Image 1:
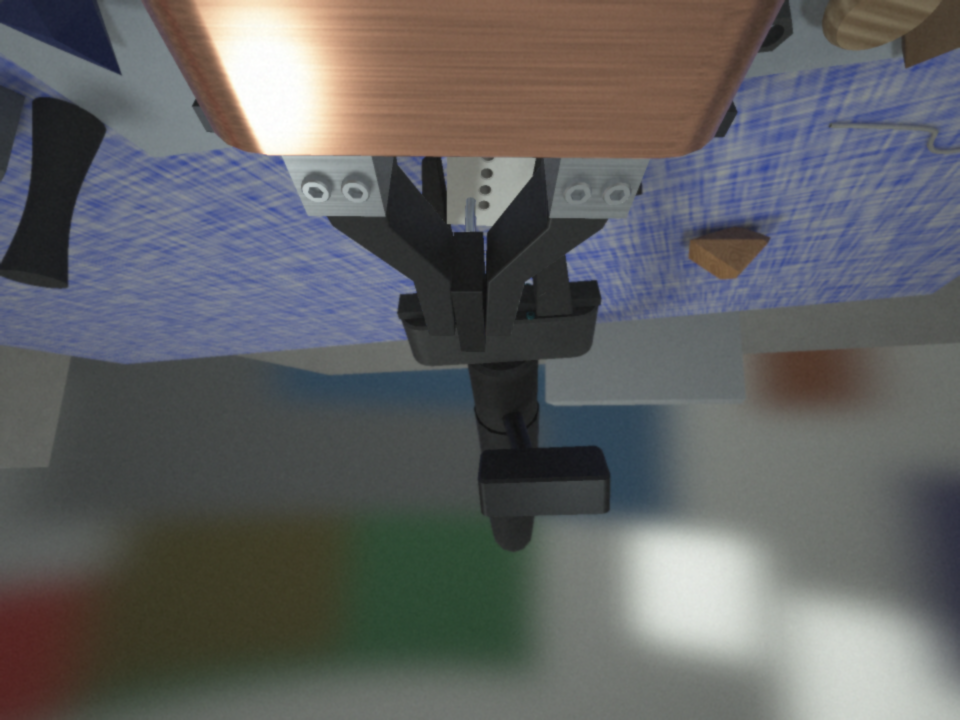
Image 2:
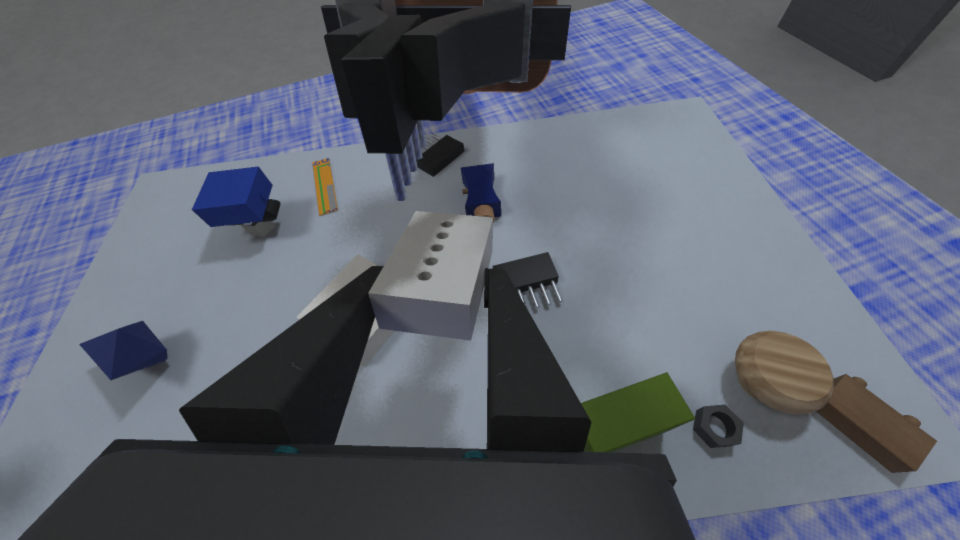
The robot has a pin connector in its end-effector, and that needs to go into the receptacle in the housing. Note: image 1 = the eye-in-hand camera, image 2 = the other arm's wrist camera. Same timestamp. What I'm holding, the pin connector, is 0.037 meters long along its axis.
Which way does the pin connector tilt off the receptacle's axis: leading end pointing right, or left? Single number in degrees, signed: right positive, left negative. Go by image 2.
2
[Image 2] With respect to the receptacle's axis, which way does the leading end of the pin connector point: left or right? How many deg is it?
Right, 2°
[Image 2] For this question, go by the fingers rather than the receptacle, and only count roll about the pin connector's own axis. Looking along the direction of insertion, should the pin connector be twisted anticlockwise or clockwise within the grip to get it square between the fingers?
clockwise
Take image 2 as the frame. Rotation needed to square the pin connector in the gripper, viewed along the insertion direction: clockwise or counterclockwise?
Clockwise
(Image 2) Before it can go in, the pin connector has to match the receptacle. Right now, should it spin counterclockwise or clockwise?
clockwise
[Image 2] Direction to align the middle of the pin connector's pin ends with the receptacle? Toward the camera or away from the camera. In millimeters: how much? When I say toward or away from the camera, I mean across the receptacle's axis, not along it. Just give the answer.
Toward, 1.5 mm
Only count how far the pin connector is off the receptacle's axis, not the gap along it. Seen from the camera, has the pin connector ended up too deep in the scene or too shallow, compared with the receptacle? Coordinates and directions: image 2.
Too deep
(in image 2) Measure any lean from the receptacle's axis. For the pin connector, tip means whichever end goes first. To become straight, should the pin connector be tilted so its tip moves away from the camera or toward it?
It should be tilted so its tip moves toward the camera.
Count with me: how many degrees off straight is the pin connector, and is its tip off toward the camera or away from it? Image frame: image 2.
4 degrees, away from the camera.
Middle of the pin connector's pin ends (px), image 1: (473, 233)
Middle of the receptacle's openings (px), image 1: (486, 174)
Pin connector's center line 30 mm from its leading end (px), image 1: (470, 306)
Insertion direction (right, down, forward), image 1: [0.00, -0.88, 0.47]
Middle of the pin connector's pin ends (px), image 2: (412, 169)
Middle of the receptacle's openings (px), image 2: (436, 247)
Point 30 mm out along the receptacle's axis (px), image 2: (428, 171)
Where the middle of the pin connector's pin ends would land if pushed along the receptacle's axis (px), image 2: (423, 246)
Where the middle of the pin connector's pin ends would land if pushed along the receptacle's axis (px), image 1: (473, 173)
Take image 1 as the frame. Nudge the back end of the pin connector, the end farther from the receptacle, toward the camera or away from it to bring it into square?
Toward the camera
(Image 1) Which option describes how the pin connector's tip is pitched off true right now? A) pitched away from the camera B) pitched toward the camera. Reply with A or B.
B
